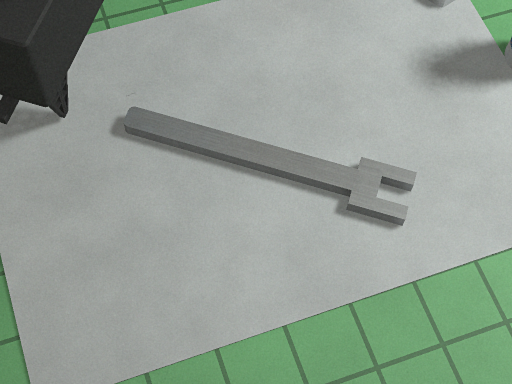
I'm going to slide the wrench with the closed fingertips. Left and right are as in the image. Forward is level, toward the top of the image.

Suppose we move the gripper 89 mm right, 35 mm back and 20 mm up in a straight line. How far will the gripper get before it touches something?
All the way
